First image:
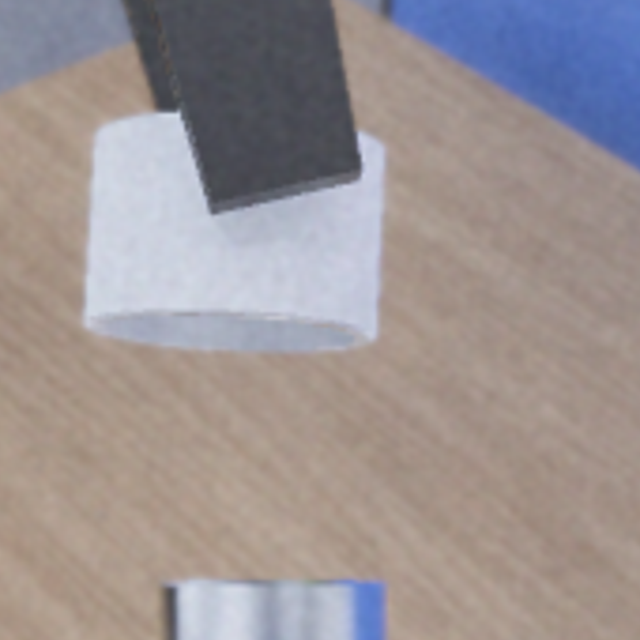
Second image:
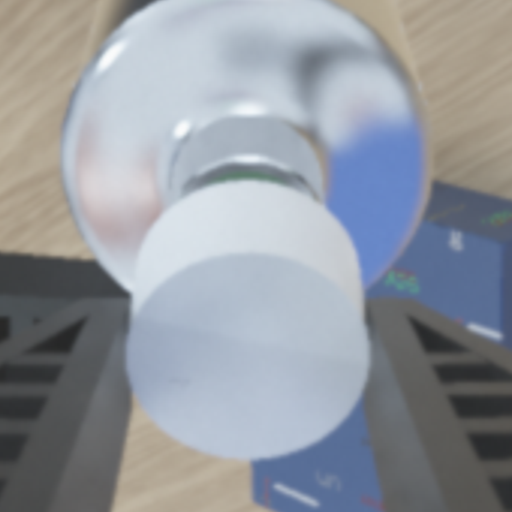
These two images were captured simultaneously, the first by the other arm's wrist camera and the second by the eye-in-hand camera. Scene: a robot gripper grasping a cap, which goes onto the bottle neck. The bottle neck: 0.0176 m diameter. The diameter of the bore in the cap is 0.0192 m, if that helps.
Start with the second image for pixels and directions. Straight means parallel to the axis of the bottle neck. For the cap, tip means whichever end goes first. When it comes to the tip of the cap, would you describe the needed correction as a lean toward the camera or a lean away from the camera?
Away
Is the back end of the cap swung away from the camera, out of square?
Yes
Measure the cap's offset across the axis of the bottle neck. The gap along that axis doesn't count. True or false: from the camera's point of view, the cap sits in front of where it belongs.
True
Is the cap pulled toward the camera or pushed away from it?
pulled
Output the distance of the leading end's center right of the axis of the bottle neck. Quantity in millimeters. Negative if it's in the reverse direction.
0
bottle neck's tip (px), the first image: (272, 581)
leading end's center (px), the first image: (229, 333)
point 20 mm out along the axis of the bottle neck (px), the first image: (272, 319)
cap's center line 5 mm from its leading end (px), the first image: (233, 269)
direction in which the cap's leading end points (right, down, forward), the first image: [-0.05, 1.00, 0.07]
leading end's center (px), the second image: (247, 280)
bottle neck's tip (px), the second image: (246, 231)
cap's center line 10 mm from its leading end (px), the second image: (247, 332)
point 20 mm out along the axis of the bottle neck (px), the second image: (246, 315)
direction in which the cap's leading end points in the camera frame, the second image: [0.00, -0.41, 0.91]
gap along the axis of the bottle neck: 19 mm
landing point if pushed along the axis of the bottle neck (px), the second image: (247, 204)
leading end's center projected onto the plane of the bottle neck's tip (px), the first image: (229, 581)
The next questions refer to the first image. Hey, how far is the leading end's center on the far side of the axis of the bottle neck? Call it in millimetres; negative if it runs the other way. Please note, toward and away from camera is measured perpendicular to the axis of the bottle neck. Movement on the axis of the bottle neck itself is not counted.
0
